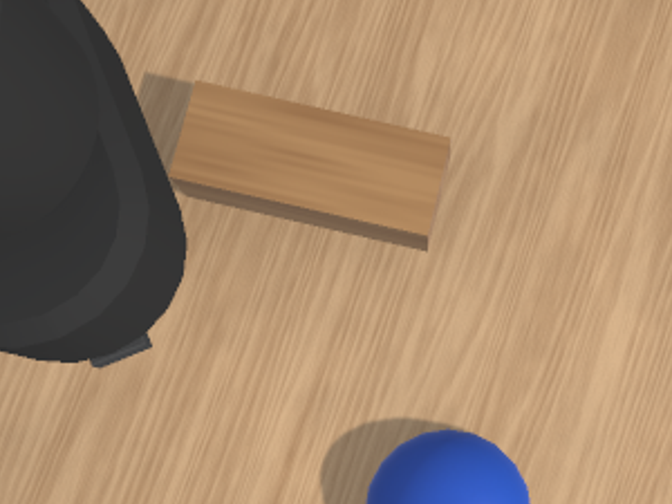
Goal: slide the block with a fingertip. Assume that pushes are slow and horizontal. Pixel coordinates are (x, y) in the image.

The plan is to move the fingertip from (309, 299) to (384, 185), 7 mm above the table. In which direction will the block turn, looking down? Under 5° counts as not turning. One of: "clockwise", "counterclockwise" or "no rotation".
counterclockwise

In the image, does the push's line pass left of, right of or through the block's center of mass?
Right of it

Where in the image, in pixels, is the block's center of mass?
(314, 168)

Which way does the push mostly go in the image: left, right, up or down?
up
